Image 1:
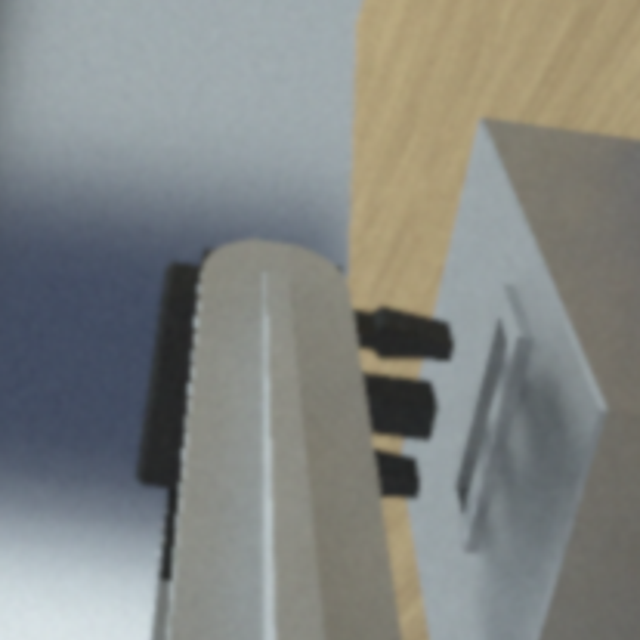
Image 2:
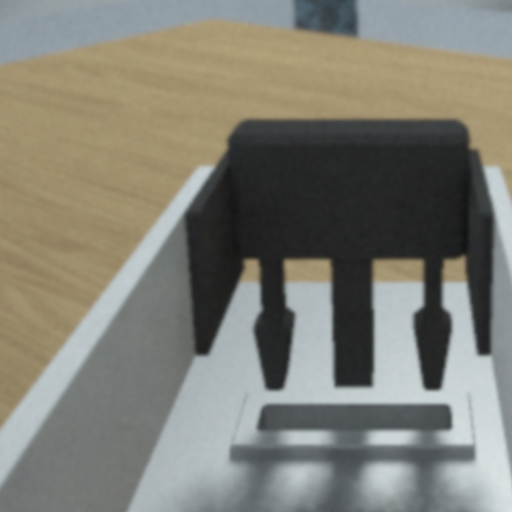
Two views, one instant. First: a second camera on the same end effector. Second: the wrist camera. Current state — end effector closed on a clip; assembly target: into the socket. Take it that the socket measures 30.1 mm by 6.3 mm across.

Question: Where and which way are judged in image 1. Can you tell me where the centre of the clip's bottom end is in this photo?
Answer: (432, 411)
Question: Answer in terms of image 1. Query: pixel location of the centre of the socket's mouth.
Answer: (480, 417)
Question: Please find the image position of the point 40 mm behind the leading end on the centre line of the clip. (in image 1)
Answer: (153, 374)
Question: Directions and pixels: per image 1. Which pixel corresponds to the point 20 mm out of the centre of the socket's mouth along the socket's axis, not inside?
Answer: (341, 399)
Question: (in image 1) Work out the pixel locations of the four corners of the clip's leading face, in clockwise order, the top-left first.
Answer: (448, 319), (455, 345), (417, 500), (412, 471)
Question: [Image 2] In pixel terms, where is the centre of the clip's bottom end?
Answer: (354, 378)
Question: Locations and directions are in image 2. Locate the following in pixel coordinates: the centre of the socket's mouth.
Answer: (355, 417)
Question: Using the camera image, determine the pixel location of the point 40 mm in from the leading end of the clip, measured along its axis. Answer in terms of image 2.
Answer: (349, 130)
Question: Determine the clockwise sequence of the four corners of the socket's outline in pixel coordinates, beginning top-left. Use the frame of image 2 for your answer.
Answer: (262, 403), (451, 403), (453, 431), (254, 431)
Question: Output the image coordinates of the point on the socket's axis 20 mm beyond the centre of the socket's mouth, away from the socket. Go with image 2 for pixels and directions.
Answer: (353, 301)
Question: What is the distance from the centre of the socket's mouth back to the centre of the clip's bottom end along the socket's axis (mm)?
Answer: 6.9 mm
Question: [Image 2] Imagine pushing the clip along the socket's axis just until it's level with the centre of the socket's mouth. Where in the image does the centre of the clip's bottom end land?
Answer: (355, 417)
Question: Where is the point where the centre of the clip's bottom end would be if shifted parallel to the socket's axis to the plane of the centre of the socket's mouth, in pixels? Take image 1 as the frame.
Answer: (480, 417)
